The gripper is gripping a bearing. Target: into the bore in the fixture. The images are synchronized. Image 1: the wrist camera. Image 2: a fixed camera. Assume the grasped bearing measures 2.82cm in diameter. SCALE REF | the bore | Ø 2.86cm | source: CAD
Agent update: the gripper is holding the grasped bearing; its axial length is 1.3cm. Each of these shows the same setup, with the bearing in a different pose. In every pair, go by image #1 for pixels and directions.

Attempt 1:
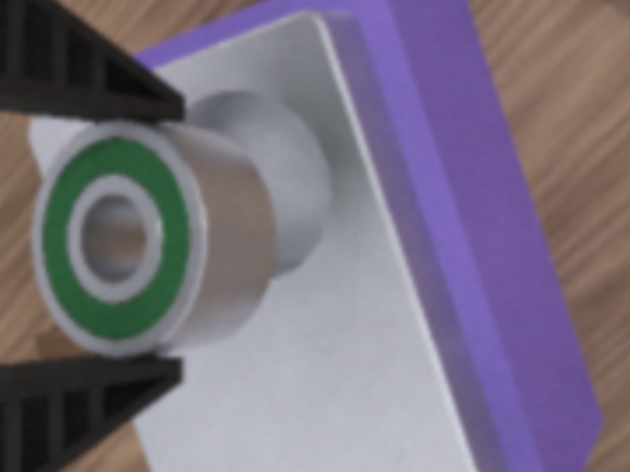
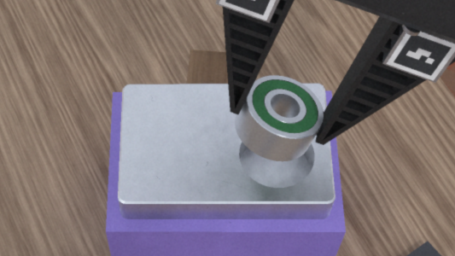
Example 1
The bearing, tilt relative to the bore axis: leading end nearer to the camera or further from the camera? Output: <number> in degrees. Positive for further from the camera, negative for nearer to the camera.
-7

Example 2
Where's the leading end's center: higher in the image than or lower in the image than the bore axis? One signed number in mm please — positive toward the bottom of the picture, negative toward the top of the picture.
4

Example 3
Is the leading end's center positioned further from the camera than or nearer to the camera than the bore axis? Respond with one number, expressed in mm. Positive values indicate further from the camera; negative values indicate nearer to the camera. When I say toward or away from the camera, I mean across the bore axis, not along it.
-2
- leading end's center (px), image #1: (188, 239)
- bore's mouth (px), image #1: (241, 188)

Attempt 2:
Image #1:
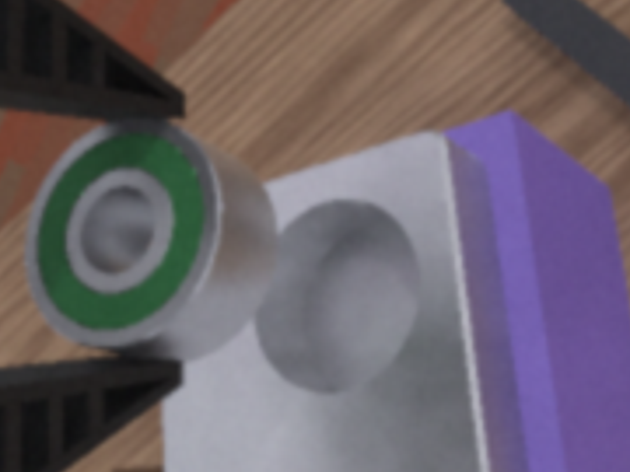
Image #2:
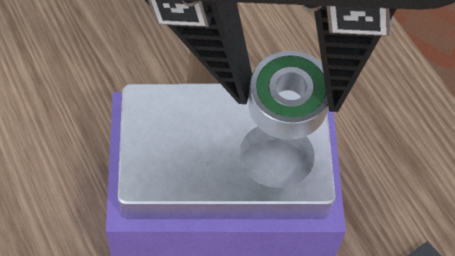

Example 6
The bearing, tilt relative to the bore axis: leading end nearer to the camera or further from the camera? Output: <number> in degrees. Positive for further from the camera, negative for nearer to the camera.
6

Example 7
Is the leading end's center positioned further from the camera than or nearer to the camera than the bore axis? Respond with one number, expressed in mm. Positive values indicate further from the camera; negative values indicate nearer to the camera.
6
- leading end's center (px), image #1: (181, 253)
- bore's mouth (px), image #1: (332, 294)
